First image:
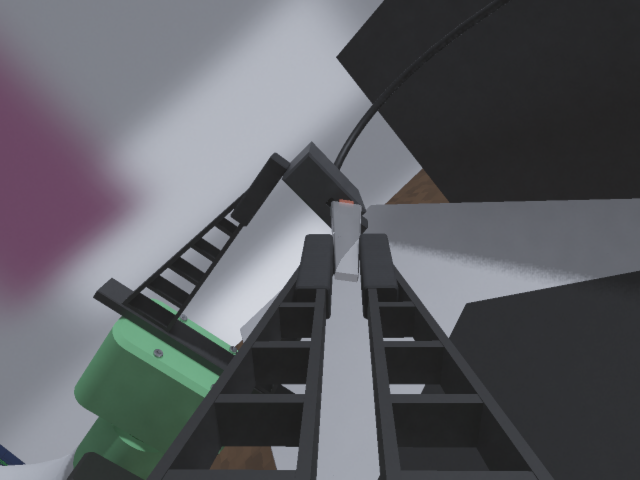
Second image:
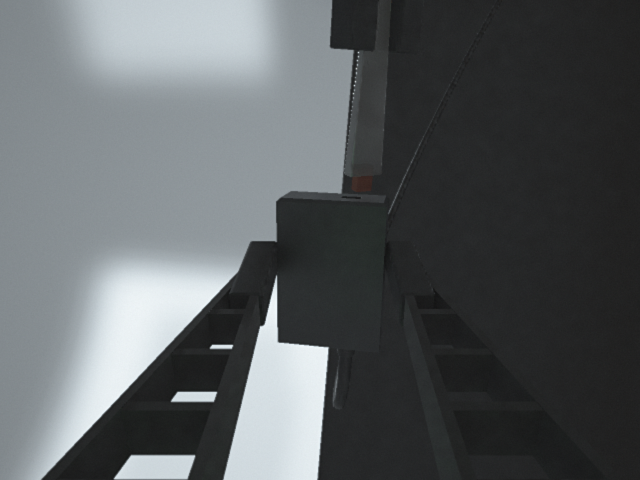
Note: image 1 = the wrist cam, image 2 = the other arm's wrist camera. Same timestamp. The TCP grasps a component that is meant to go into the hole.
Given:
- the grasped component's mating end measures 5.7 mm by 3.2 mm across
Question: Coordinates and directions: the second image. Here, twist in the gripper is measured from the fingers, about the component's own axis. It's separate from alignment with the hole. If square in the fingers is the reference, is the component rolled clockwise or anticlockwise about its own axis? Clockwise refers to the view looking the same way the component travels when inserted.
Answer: Clockwise

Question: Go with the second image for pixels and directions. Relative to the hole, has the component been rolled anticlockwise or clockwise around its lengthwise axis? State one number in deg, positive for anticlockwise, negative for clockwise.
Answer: +38

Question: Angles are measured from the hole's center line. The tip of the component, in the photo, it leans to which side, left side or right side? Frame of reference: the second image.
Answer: left

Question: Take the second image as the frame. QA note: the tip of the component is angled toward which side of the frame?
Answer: Left

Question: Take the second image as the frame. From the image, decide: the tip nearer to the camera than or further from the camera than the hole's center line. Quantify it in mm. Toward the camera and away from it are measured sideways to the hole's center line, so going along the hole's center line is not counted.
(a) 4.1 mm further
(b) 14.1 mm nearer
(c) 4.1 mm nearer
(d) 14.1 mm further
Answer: a

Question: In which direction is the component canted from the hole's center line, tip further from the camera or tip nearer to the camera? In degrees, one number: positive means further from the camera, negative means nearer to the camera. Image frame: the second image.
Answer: +7

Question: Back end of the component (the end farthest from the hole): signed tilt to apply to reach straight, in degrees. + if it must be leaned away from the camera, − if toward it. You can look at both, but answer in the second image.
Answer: 7°

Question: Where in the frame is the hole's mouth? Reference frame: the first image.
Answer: (333, 205)

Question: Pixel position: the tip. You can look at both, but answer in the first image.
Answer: (345, 203)

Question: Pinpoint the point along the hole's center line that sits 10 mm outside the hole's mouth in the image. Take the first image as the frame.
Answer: (334, 211)

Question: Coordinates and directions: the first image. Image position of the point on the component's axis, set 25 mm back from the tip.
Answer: (346, 226)

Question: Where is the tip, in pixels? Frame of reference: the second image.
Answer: (361, 190)

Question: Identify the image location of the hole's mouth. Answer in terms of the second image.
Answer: (351, 197)

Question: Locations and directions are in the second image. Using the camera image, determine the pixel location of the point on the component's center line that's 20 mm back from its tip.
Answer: (366, 128)

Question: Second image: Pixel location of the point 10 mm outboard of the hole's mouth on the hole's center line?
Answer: (352, 166)

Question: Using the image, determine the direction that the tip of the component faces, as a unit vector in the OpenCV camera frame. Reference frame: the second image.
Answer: [-0.06, 0.92, 0.39]

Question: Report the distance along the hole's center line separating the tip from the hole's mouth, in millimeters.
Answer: 1.8 mm

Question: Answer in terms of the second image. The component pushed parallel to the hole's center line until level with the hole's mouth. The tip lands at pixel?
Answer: (361, 195)

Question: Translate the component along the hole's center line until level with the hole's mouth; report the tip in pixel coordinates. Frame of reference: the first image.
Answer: (345, 202)
